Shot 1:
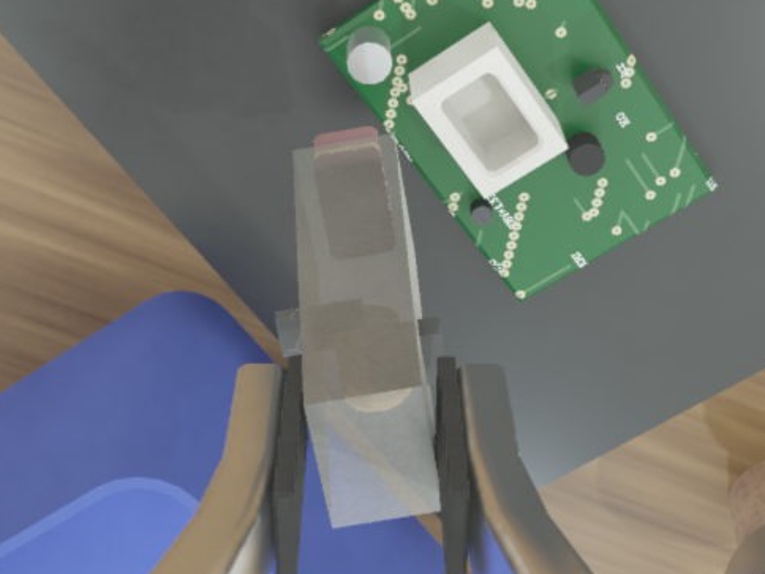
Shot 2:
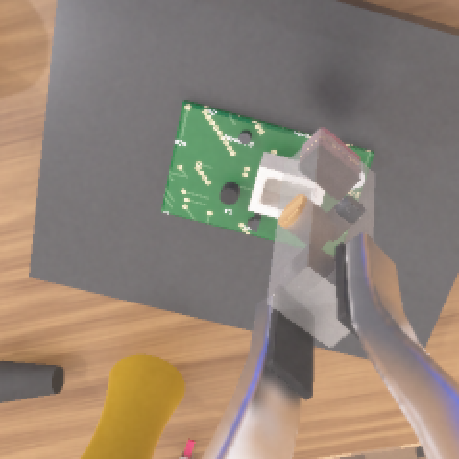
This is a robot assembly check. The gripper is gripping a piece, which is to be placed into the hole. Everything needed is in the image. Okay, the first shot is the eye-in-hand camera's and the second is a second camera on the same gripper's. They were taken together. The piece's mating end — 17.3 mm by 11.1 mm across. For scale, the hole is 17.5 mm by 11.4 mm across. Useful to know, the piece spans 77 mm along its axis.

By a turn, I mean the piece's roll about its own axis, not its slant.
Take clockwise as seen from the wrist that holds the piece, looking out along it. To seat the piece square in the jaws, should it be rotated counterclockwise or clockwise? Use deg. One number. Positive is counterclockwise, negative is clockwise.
-9
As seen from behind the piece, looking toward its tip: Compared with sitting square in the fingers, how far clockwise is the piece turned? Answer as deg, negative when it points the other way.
-9
